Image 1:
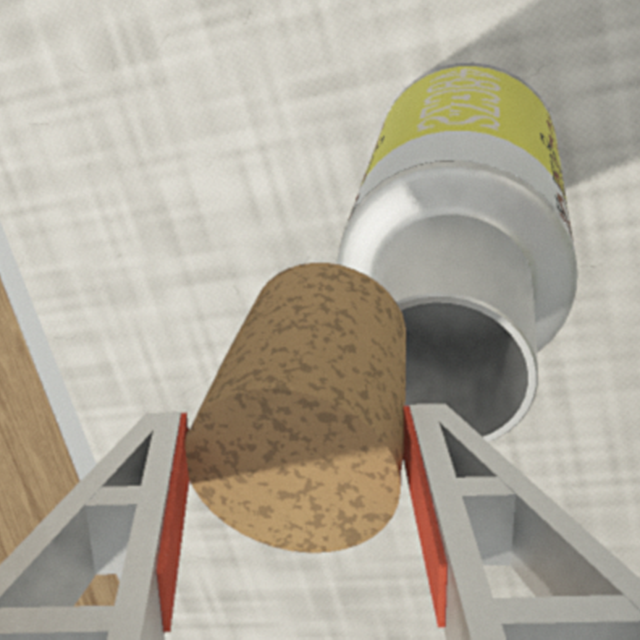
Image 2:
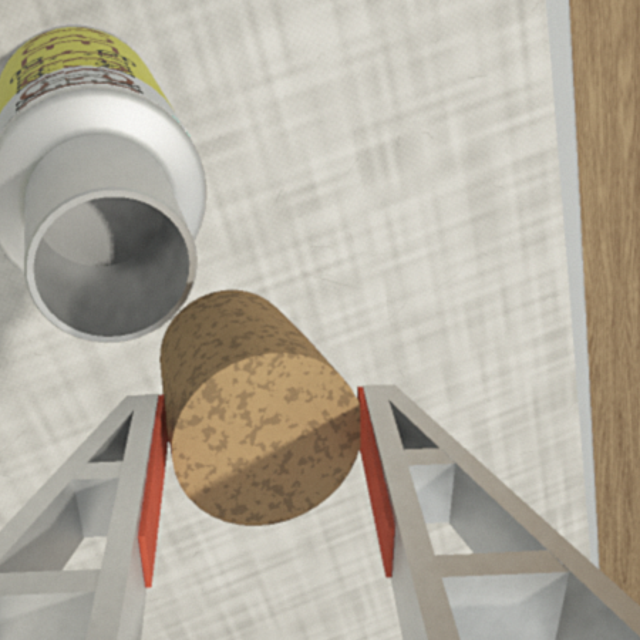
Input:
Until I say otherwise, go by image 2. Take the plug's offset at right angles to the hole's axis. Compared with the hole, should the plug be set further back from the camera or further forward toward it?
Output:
Further forward
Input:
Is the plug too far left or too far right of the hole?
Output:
right
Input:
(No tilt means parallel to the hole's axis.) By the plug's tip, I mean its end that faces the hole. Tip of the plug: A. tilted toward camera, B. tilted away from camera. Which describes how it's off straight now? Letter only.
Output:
B
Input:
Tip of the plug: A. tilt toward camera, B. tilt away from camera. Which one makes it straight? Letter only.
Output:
A
